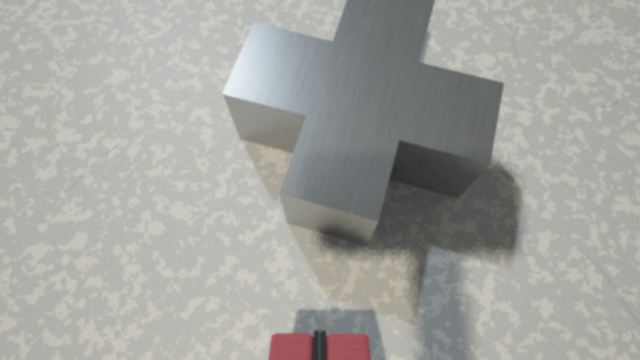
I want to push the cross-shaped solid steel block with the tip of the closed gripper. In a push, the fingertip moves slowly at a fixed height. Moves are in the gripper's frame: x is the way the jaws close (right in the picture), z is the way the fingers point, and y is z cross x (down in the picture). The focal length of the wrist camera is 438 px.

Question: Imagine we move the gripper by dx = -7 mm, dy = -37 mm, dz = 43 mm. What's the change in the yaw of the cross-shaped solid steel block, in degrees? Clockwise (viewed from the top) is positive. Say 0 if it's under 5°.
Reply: 9
